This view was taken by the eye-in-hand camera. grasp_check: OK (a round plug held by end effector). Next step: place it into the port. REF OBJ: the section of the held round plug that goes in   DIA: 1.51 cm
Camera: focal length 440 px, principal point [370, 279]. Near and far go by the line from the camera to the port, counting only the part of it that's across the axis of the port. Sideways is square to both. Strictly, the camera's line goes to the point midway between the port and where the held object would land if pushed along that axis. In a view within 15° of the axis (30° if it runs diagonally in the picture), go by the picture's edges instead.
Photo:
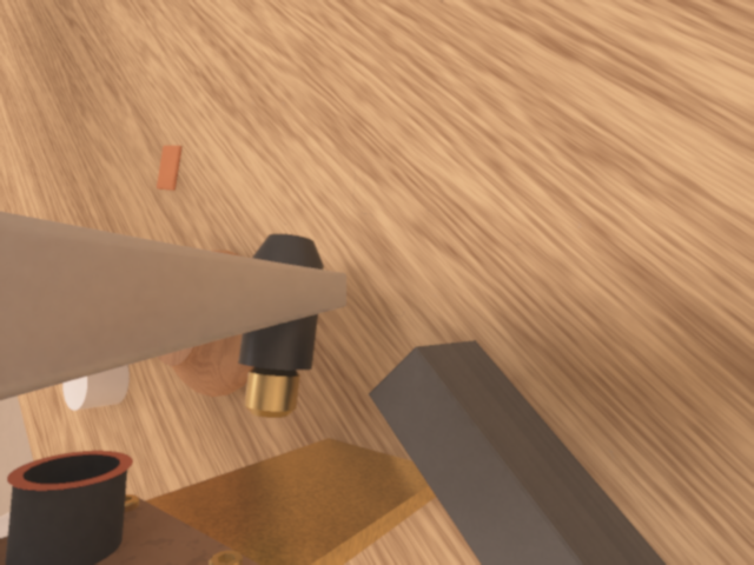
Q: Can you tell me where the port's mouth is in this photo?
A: [74, 468]
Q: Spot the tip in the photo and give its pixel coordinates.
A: [269, 414]
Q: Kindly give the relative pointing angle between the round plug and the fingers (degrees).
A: 99°
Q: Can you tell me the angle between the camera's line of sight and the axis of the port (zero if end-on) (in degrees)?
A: 72°
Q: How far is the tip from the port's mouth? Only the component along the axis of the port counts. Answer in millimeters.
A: 0.6 mm
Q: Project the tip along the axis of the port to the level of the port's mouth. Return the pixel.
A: [269, 416]
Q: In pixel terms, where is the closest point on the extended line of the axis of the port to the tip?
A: [74, 464]
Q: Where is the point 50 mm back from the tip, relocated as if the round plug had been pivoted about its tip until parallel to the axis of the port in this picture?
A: [279, 244]
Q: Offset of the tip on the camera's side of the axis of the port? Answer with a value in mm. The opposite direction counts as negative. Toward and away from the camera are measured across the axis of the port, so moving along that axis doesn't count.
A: -31.7
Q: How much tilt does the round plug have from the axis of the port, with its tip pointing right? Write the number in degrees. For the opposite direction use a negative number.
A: -4
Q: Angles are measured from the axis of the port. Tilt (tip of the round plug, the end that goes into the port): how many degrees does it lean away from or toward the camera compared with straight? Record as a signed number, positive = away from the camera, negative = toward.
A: -2°
